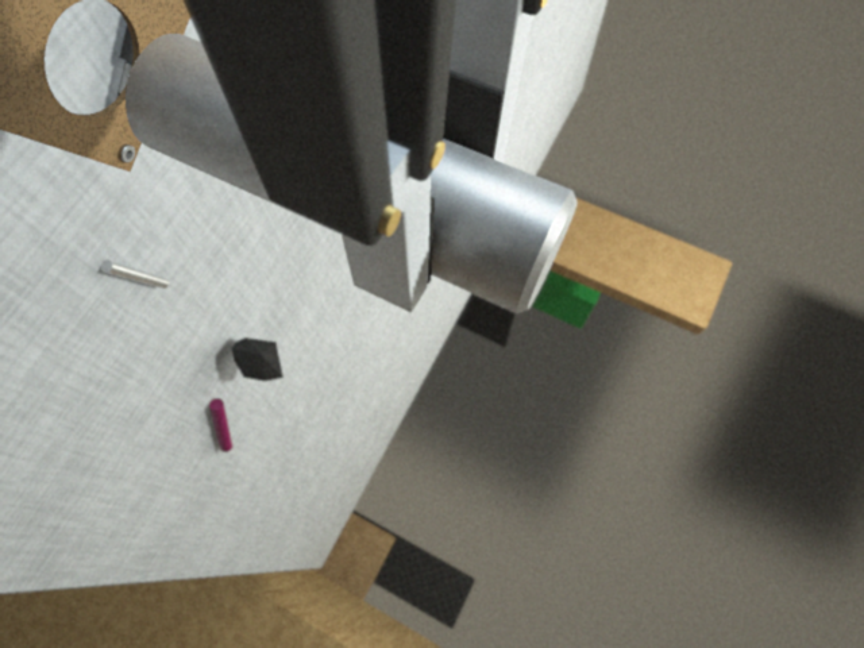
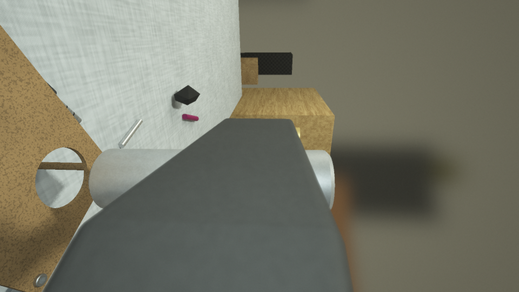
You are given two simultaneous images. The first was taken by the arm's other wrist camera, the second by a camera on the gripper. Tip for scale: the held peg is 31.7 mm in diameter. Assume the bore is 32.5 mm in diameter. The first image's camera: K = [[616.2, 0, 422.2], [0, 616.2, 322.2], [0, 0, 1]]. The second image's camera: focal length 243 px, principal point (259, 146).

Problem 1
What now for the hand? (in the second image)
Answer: It's lined up and straight, so push it straight in.
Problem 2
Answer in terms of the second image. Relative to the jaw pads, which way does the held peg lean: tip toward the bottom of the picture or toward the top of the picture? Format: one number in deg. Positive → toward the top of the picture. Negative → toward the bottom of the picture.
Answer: -1
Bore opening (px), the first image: (95, 60)
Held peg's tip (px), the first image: (164, 91)
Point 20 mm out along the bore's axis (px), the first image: (151, 85)
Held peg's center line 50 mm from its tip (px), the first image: (319, 157)
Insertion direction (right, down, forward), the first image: [-0.88, -0.43, 0.20]
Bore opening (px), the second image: (64, 177)
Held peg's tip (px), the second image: (108, 178)
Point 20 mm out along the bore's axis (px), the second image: (100, 178)
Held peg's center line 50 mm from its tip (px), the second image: (200, 179)
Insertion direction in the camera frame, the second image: [-1.00, -0.02, 0.06]
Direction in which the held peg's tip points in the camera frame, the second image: [-1.00, -0.01, 0.06]
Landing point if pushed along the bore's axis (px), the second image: (65, 177)
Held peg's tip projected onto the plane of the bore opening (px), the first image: (96, 61)
